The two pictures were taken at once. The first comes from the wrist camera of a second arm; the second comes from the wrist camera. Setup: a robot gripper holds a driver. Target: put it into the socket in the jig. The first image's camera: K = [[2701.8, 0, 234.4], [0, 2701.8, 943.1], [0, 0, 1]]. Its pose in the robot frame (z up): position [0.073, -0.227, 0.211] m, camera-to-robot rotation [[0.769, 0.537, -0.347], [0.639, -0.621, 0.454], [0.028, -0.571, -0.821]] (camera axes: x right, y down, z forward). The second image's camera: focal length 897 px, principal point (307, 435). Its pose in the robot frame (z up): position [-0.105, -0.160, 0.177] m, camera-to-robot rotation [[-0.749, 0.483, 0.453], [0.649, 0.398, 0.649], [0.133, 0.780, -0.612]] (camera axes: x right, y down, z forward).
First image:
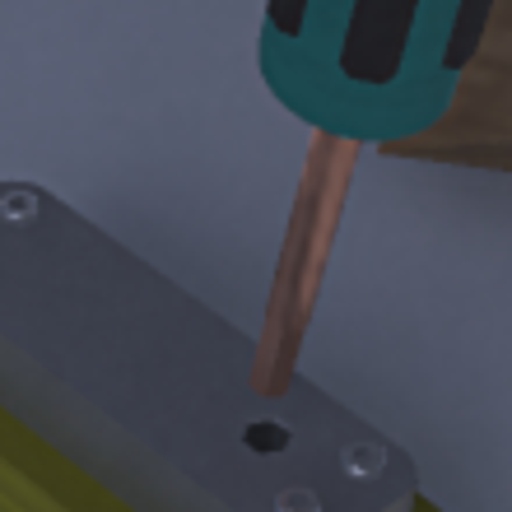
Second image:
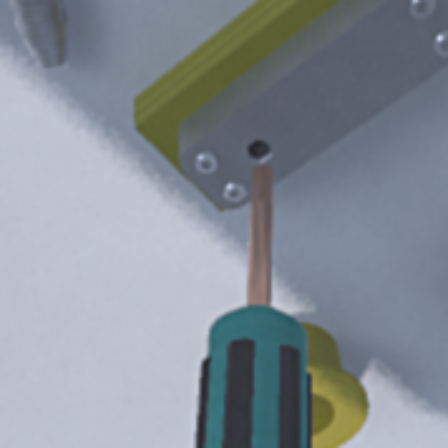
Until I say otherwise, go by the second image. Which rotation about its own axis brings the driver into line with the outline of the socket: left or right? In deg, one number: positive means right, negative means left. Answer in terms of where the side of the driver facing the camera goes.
3

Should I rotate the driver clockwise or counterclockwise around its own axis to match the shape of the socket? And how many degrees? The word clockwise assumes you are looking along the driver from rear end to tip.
Clockwise, 3 degrees

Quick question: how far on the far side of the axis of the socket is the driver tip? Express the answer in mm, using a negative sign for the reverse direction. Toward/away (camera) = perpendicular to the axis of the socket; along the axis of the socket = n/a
0.0

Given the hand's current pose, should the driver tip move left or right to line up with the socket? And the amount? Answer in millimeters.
0.0 mm

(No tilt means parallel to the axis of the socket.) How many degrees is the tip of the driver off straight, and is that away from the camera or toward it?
6°, toward the camera

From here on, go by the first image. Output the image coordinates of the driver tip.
(269, 383)

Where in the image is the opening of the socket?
(266, 434)

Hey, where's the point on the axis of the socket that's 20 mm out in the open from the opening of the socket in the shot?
(275, 277)

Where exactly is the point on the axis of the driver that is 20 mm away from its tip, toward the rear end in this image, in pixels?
(309, 238)

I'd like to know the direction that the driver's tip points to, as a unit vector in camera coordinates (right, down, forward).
[-0.17, 0.47, 0.87]

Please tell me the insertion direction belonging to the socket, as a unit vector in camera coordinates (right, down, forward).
[-0.03, 0.57, 0.82]

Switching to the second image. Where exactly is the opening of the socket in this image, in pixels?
(259, 151)

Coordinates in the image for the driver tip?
(262, 171)

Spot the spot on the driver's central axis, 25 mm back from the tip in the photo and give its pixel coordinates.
(259, 268)

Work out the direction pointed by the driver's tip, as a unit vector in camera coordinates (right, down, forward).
[0.00, -0.86, 0.52]

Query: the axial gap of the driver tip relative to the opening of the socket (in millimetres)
6.7 mm

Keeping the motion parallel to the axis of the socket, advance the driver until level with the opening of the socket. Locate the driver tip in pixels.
(259, 151)

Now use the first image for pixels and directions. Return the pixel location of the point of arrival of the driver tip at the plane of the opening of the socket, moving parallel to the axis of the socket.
(266, 434)
